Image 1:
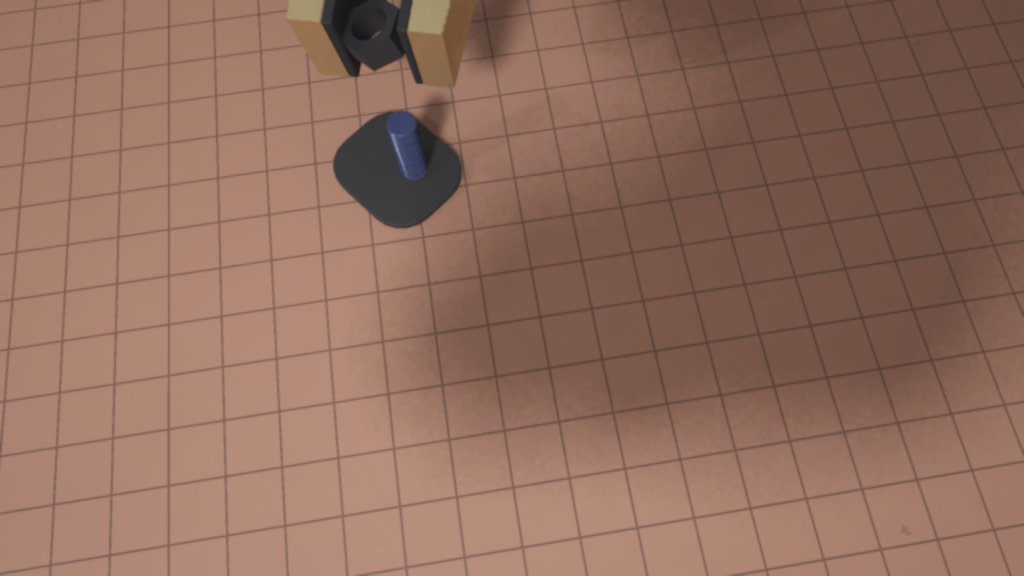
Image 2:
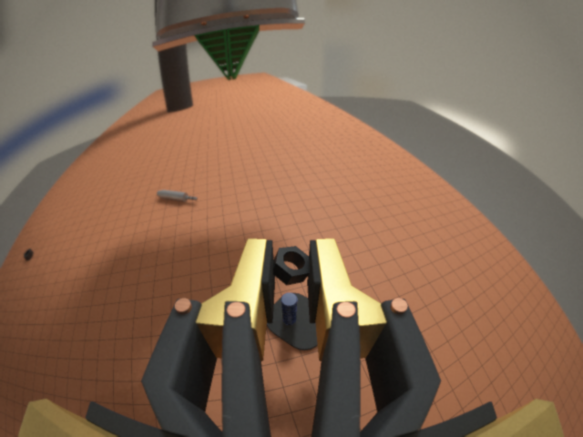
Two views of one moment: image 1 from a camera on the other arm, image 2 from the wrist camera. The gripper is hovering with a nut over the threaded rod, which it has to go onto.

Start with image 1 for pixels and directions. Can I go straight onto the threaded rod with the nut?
No. Swing the nut's top 17° to the right and 7° toward the viewer, pivoting on its lower end. Shift the nut 1.2 mm to the left and 2.5 mm toward the viewer. Then guide it straight on.
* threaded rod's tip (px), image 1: [401, 122]
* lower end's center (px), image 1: [384, 44]
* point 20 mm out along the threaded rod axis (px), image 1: [387, 75]
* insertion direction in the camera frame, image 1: [0.01, 0.33, 0.94]
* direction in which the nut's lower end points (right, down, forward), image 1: [0.33, 0.34, 0.88]
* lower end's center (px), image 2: [288, 270]
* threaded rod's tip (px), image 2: [289, 299]
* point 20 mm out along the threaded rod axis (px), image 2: [288, 275]
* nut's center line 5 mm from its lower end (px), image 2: [292, 263]
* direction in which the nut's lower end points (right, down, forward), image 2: [-0.32, 0.71, 0.63]
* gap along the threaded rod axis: 27.4 mm
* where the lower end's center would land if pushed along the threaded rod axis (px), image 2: [288, 304]
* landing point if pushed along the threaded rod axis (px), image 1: [403, 113]
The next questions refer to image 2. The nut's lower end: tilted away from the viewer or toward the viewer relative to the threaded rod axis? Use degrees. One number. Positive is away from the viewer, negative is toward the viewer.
0
